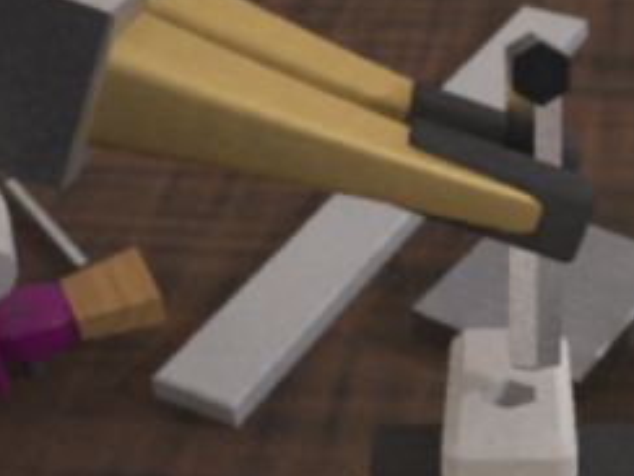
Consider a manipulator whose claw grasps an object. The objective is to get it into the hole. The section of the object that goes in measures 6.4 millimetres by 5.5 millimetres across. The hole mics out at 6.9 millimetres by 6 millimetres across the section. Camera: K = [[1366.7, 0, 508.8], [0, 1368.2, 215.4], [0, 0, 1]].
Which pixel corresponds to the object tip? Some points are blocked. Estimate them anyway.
[534, 363]
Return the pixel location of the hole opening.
[508, 393]
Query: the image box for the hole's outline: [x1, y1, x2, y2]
[480, 380, 535, 407]
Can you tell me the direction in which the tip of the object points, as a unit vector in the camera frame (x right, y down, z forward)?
[0.01, 0.98, 0.20]
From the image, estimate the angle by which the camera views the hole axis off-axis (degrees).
63
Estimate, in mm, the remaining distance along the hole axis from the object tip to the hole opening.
4 mm
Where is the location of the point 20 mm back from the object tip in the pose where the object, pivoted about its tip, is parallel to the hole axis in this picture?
[536, 186]
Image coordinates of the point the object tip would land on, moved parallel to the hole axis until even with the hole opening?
[534, 394]
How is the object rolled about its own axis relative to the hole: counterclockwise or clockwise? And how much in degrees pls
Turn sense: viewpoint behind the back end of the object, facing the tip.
3° counterclockwise
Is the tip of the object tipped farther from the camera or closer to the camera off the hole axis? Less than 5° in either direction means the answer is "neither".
closer
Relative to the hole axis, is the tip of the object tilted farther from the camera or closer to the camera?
closer
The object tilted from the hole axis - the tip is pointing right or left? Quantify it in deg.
1° right
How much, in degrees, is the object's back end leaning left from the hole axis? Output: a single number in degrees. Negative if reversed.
1
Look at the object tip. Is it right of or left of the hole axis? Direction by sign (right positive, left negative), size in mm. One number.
3
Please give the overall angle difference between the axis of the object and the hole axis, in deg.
8
